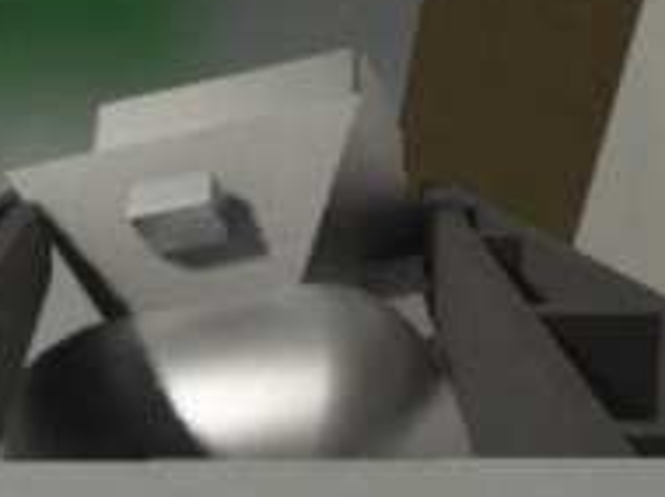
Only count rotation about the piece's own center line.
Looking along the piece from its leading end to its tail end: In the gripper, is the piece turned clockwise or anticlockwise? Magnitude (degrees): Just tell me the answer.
Clockwise, 21.2°
